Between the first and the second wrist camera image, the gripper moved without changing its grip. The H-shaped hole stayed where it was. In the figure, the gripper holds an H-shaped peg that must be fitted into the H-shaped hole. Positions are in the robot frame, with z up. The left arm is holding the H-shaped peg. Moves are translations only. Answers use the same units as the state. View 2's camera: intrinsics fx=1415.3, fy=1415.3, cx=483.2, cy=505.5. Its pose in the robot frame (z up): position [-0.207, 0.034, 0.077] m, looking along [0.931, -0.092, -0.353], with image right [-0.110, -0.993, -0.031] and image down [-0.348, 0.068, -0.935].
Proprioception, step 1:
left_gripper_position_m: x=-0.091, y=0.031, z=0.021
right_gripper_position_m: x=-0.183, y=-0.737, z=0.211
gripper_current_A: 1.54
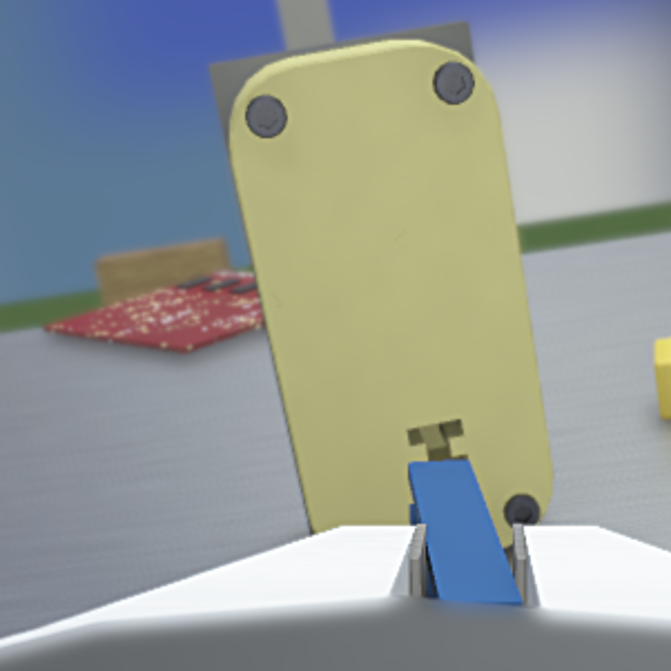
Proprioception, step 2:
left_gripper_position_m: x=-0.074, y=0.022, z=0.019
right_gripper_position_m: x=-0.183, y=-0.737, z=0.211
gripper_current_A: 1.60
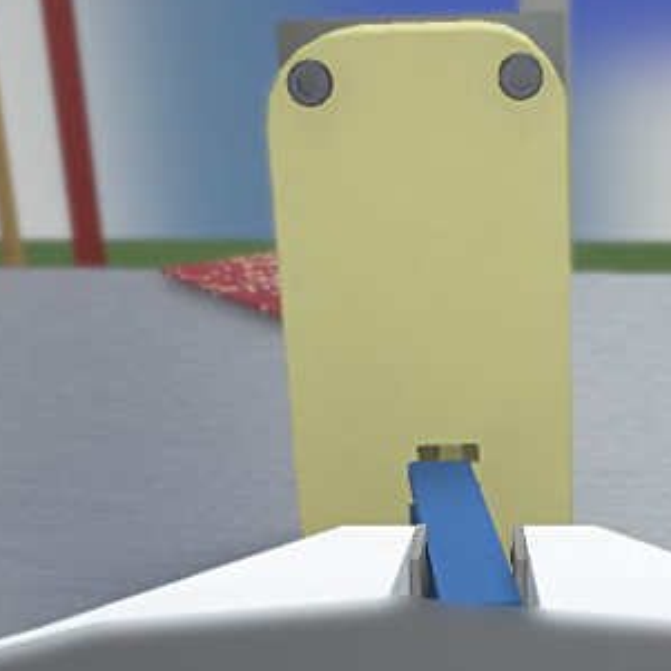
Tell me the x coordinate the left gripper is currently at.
-0.074
